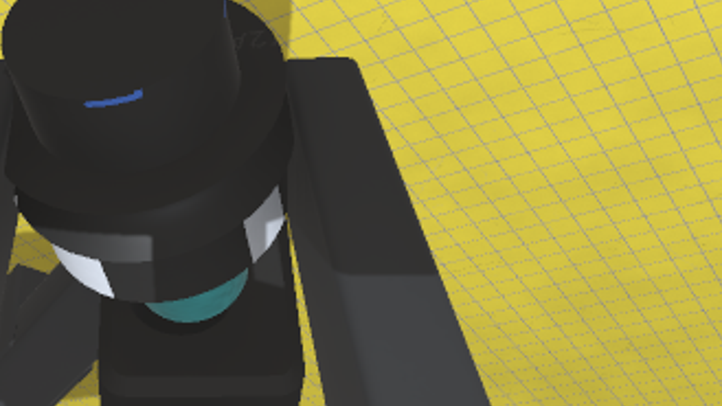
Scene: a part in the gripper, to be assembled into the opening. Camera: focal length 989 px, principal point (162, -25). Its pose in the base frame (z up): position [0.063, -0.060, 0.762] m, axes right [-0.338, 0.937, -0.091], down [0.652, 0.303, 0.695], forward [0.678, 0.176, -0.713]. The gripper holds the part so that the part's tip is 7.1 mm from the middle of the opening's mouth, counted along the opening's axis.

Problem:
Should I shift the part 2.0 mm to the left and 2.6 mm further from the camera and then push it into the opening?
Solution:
Not yet. Tilt the part's tail end 12 degrees to the right, pivoting on its tip. Then make that move, and slide it straight in.
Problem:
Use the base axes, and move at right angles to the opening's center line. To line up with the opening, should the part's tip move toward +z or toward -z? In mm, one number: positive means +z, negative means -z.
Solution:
-2.5
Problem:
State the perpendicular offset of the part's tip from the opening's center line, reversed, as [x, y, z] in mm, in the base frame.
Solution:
[0.9, -1.9, -2.5]
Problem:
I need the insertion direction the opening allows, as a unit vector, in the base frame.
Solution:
[0.94, 0.34, 0.09]
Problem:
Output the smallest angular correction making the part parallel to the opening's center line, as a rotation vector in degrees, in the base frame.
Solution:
[1, -1, -12]
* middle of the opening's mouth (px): (179, 284)
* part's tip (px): (192, 273)
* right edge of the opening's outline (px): (235, 286)
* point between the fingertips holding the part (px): (152, 112)
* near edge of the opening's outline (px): (178, 335)
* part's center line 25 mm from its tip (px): (160, 171)
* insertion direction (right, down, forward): [0.00, 0.77, 0.63]
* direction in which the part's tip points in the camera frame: [0.20, 0.76, 0.62]
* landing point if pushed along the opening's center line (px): (191, 298)
